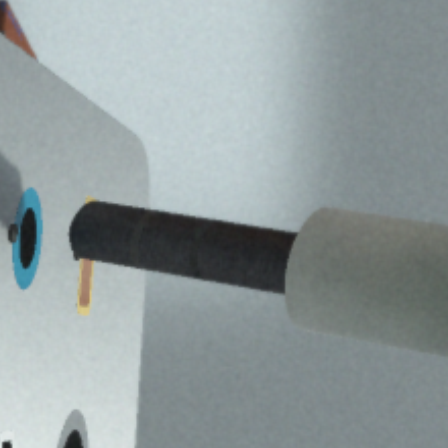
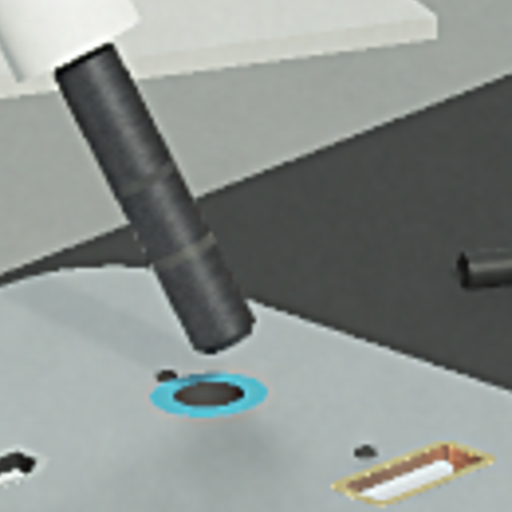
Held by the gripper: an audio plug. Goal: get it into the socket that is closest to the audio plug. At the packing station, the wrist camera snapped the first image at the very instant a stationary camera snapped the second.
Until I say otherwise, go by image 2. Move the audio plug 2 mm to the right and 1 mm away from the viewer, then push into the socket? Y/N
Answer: No. That move goes the wrong way. Tilt the audio plug's rear end 24° to the right and 12° toward the viewer, pivoting on its tip. Move the audio plug 2 mm to the left and 1 mm away from the viewer. Then push it straight in.
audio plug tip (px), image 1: (82, 228)
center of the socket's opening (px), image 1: (27, 238)
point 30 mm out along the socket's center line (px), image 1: (307, 230)
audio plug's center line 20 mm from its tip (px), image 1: (235, 254)
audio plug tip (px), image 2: (229, 343)
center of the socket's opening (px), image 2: (209, 394)
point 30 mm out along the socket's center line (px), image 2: (192, 81)
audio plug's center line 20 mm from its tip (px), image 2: (129, 149)
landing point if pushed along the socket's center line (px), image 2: (232, 397)
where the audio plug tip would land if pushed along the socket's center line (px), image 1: (33, 229)
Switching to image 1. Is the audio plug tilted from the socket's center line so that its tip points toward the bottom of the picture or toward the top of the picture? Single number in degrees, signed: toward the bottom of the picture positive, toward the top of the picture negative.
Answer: -9
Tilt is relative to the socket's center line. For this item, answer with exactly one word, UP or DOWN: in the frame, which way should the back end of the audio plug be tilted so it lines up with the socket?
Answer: UP
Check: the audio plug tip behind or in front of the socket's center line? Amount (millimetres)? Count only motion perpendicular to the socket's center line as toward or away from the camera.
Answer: 2 mm behind
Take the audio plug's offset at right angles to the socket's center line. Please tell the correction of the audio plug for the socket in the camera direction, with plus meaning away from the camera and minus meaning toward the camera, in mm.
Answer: -2 mm
